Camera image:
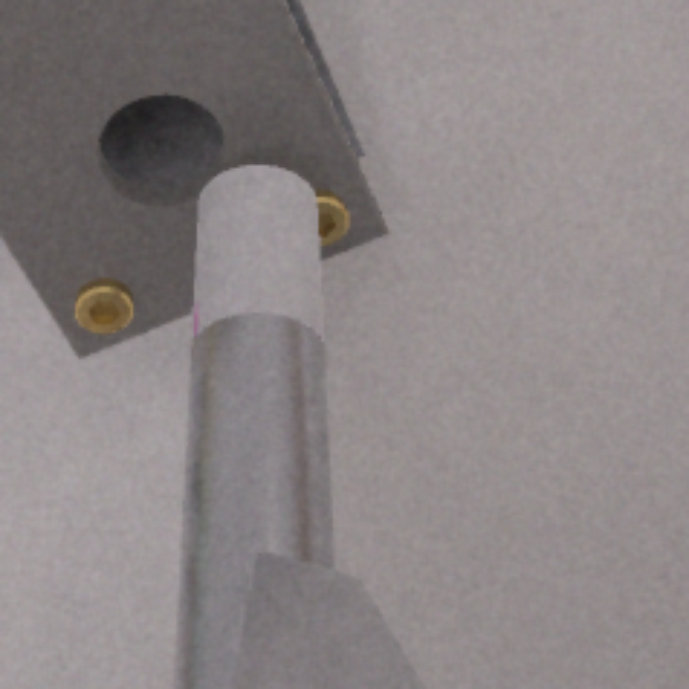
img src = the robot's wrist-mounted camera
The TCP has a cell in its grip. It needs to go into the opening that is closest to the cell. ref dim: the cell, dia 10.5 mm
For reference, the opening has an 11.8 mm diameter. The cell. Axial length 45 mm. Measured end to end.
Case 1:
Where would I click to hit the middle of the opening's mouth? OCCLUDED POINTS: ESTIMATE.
(162, 152)
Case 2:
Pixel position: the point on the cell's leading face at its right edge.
(314, 200)
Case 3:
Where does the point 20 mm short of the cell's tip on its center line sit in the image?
(257, 404)
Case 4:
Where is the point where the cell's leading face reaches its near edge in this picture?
(252, 163)
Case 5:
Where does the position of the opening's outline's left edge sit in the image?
(98, 159)
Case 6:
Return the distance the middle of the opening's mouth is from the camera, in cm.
10.5 cm
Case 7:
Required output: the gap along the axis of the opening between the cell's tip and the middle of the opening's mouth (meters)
0.0052
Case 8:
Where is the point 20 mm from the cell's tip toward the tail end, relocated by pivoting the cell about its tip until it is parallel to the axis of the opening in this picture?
(285, 351)
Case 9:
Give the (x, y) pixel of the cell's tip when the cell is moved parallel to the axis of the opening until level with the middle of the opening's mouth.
(252, 171)
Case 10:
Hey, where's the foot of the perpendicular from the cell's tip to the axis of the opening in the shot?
(163, 182)
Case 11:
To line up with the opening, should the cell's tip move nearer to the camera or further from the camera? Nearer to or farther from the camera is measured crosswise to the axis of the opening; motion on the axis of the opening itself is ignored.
nearer
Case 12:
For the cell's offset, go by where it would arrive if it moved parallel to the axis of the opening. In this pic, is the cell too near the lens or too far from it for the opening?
Too far
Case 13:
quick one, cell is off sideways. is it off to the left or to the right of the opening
to the right
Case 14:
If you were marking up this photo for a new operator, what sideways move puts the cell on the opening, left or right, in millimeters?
Left, 8.0 mm
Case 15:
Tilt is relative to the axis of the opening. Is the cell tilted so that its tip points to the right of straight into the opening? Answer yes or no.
yes
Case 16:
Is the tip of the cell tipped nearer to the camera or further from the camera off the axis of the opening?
nearer
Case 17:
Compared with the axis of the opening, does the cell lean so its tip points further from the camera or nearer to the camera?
nearer
